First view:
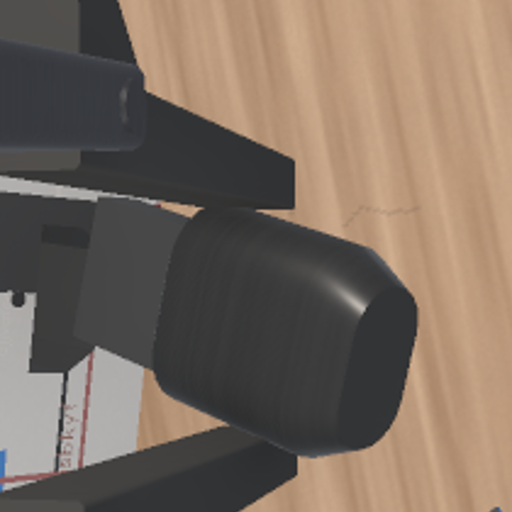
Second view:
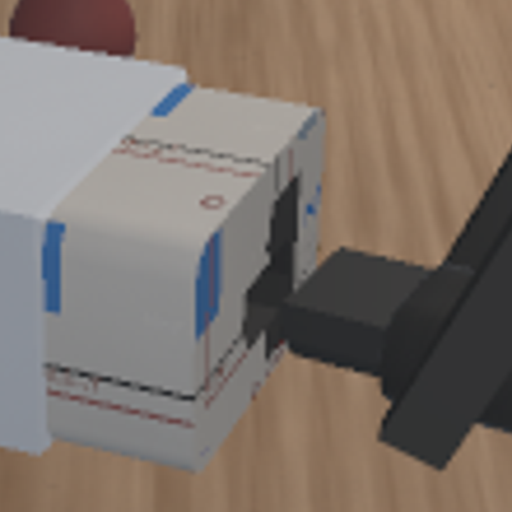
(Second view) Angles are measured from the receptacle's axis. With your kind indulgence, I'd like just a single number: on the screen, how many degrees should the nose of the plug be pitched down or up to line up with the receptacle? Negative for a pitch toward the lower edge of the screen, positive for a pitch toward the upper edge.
-2.4°

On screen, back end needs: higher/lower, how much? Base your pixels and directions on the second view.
Higher, 2.4°

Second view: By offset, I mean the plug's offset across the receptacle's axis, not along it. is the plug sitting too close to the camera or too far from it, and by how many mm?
too far from the camera, 5.4 mm

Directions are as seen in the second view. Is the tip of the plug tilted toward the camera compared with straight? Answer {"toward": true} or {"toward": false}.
{"toward": false}

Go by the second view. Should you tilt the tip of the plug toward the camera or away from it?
toward

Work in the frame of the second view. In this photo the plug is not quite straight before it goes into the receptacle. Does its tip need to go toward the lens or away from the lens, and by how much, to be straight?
Toward the lens, 8.4°
